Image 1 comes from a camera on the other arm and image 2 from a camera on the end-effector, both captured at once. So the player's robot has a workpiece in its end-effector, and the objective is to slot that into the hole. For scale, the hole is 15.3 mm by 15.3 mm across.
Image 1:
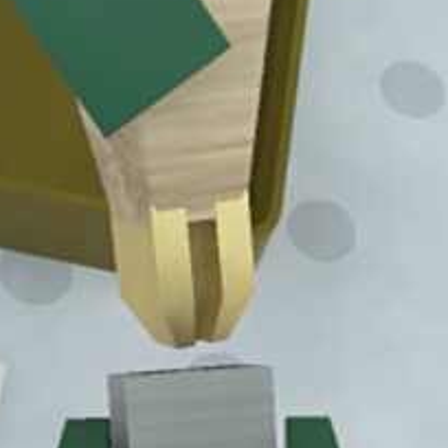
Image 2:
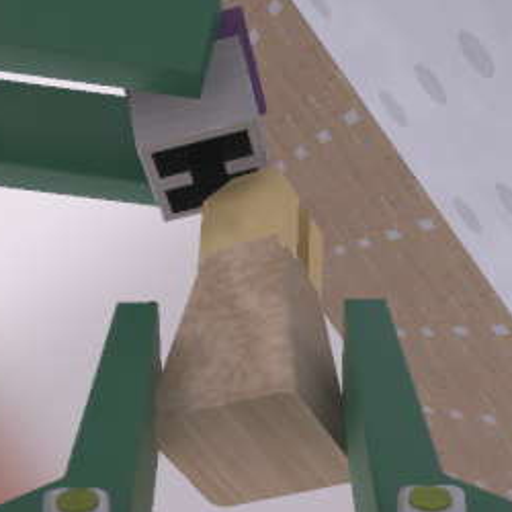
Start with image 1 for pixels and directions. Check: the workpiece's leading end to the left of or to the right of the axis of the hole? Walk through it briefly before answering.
Tip at (190, 340), hole at (186, 369)
Gap along the axis ≈ 3.7 mm
Pushed straight in, it lands at (192, 368)
Its miss has a component of 6.5 px right
Scale that way ≈ 7.42 px/mm
Offset = 6.5 / 7.42 = 0.9 mm
Answer: Right

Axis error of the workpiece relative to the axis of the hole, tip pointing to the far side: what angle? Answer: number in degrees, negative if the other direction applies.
11

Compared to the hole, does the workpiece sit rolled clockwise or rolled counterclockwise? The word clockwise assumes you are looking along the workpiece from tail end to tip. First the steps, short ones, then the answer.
Across its tip, its midline runs from (166, 345) to (215, 336)
Matched to the hole, that would run from (163, 344) to (217, 337)
So it's rolled about 15° counterclockwise
Answer: Counterclockwise

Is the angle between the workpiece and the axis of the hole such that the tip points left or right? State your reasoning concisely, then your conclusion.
Tip at (190, 340)
30 mm back along its center line: (169, 116)
If it were straight, that would be at (175, 117)
The difference has a component of 6.1 px left
At about 7.52 px/mm, that's 6.1 / 7.52 = 0.8 mm
Its tail end leans asin(0.8 / 30) = 2° that way, so its tip points right
Answer: Right

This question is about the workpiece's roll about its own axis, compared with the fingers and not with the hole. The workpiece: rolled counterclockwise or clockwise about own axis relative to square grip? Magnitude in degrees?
Counterclockwise, 25 deg

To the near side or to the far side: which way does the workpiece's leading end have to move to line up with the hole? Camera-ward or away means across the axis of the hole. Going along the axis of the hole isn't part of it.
Near side

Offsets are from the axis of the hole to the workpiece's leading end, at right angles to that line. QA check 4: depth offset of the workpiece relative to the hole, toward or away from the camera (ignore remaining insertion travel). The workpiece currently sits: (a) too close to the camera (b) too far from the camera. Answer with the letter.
b
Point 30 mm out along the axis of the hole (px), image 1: (170, 138)
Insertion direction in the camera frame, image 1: [0.07, 0.99, 0.12]
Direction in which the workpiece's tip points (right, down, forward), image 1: [0.10, 0.95, 0.31]
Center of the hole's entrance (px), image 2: (208, 172)
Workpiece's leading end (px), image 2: (264, 187)
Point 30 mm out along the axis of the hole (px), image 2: (238, 326)
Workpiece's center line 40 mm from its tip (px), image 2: (254, 398)
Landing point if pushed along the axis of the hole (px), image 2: (260, 169)
